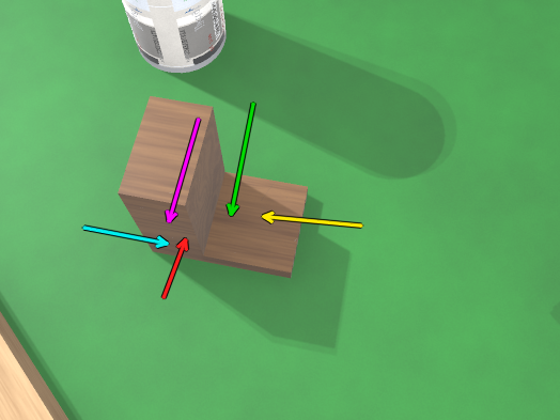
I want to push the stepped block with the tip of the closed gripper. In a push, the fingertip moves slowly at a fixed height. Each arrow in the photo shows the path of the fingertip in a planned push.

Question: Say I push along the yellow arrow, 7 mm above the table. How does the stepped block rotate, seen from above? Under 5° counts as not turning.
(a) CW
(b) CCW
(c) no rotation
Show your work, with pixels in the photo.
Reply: The push goes from (361, 225) to (263, 216).
In the photo, it goes mostly left.
The center of mass is at (194, 192). Projected to the push's height, it's at (200, 211).
The push's line passes through the center of mass.
Pushing left, through the center of mass, slides it with almost no turn.
Answer: c
